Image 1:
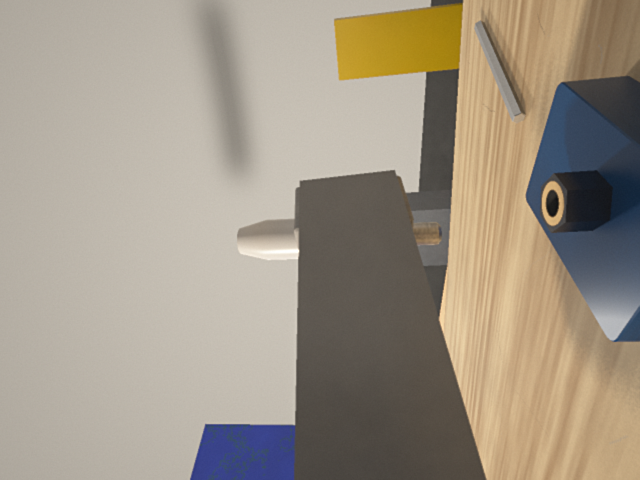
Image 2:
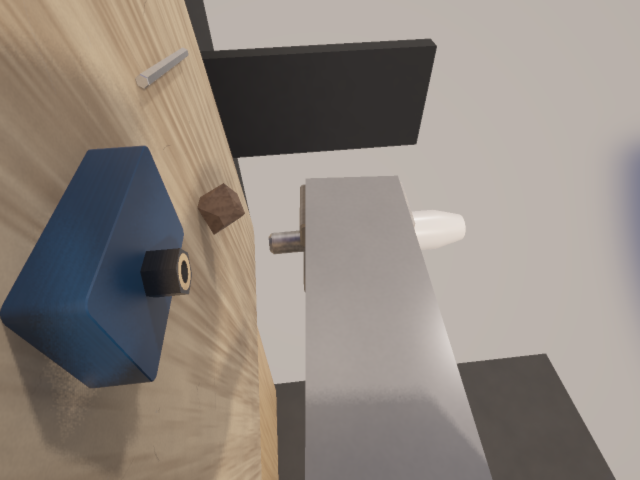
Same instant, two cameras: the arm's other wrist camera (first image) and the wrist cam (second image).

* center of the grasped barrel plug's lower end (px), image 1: (440, 233)
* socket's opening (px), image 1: (552, 203)
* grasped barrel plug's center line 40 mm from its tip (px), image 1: (278, 239)
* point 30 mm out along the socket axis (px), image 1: (413, 211)
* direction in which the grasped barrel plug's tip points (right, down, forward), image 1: [0.99, -0.04, -0.12]
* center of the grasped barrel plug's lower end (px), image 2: (269, 243)
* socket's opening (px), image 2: (184, 271)
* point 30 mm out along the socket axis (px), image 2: (298, 261)
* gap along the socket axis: 2.32 cm
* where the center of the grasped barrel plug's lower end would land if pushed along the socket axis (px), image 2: (176, 252)
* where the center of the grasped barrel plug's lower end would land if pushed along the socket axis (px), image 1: (542, 228)
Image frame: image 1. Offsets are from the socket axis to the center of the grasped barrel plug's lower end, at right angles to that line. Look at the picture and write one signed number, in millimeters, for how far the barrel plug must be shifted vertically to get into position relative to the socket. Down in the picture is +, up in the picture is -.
-5.4 mm
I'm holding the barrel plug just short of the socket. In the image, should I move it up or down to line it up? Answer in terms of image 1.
up
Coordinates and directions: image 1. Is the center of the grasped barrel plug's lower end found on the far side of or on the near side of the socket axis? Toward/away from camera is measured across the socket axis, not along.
far side
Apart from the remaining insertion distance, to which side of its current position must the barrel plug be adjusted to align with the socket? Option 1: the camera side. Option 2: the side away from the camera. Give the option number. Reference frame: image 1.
1
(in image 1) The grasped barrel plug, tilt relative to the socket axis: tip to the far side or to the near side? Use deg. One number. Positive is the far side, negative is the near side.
0
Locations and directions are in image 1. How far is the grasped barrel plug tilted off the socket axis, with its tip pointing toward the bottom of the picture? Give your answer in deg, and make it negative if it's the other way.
1
